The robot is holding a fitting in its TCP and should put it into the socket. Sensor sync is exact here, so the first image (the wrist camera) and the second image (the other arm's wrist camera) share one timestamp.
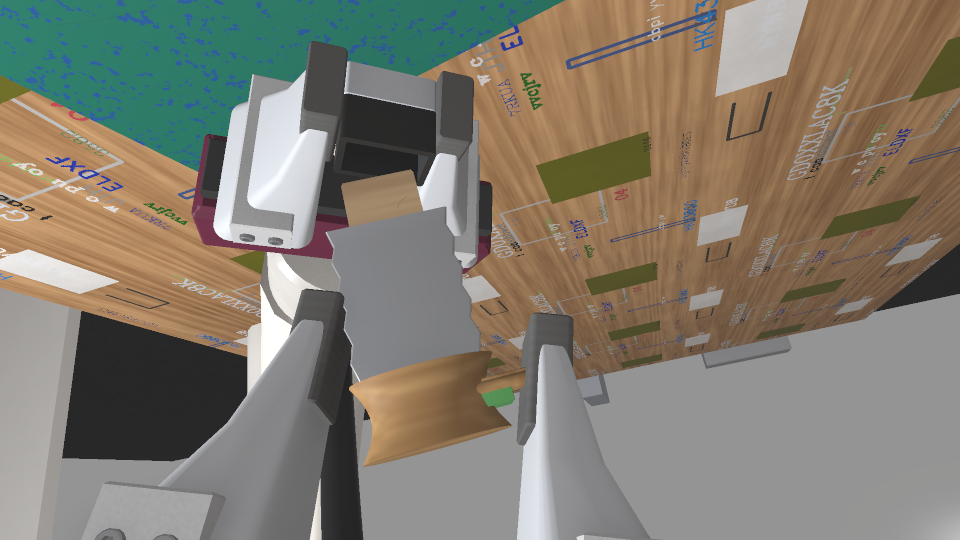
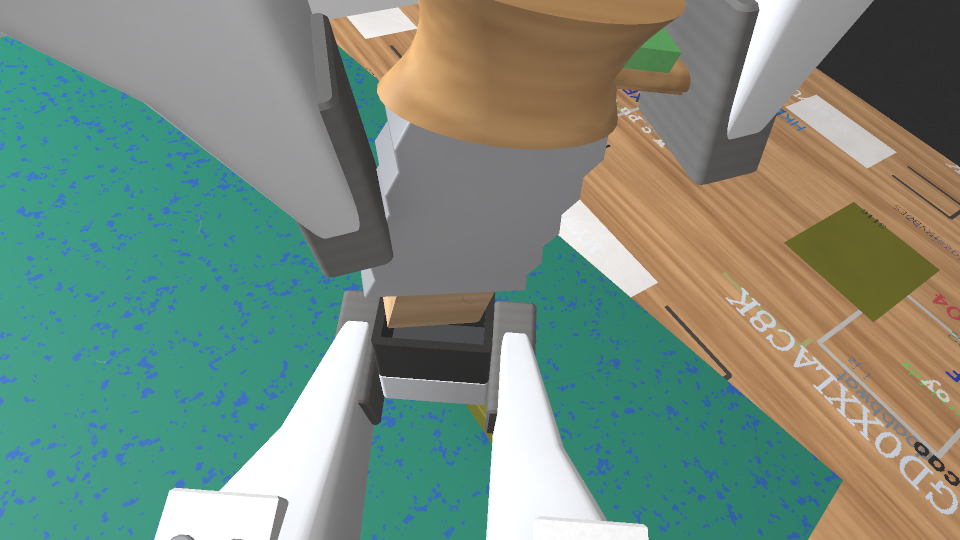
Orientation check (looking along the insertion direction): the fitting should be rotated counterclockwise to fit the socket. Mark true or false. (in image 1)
False
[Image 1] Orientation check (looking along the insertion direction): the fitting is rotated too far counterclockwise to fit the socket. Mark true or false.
True
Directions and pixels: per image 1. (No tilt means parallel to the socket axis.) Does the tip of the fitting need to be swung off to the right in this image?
Yes.
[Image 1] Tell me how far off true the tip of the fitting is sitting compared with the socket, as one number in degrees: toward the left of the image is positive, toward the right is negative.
13°
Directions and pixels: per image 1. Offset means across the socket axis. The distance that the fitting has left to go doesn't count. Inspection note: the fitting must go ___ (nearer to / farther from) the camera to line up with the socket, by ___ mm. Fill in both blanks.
Nearer to, 1 mm
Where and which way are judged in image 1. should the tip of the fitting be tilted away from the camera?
yes
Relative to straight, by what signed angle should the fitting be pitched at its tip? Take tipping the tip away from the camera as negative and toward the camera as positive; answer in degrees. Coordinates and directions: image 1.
-2°
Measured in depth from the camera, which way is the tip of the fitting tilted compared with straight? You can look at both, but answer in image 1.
Toward the camera
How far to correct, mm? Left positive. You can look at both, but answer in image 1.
-1 mm
